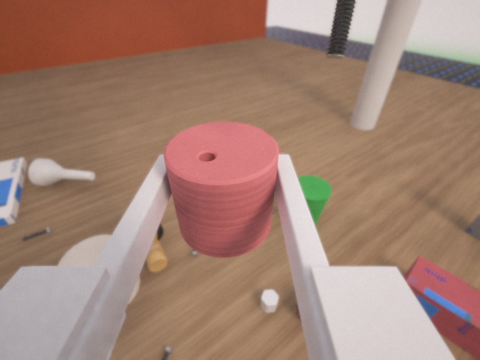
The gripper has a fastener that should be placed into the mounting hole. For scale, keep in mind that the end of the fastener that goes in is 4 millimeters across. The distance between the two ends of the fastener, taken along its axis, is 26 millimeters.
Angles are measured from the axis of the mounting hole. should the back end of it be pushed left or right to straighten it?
left
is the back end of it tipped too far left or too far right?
right
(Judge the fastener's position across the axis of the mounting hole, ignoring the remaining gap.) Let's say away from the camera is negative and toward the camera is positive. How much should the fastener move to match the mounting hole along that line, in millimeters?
-1.9 mm
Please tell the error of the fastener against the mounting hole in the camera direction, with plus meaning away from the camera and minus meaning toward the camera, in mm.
-1.9 mm
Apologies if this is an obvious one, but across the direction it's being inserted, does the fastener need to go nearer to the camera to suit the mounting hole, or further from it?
further
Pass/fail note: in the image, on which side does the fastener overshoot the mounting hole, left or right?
Right
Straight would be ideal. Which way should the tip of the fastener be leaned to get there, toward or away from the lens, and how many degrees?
Away from the lens, 20.2°
